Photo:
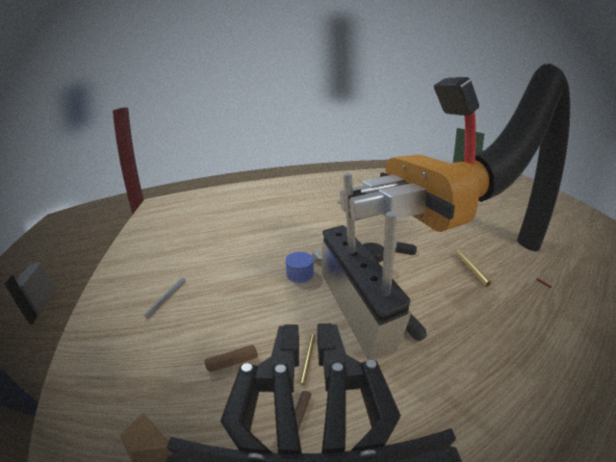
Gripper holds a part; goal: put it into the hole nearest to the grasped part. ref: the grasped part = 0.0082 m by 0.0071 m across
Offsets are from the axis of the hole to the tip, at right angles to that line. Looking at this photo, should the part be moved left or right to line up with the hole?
It should be moved right.
